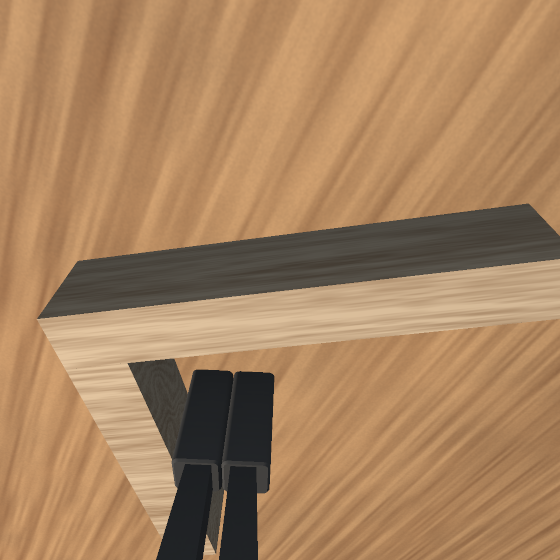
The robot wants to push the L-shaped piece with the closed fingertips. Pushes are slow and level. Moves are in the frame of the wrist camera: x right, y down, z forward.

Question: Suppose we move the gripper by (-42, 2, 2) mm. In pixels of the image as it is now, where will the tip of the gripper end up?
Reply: (75, 389)

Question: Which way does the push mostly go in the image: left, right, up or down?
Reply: left

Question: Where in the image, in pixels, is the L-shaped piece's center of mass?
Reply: (228, 366)

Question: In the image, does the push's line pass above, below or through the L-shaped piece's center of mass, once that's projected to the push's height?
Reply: Through it

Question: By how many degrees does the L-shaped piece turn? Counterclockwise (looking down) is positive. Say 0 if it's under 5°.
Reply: 0
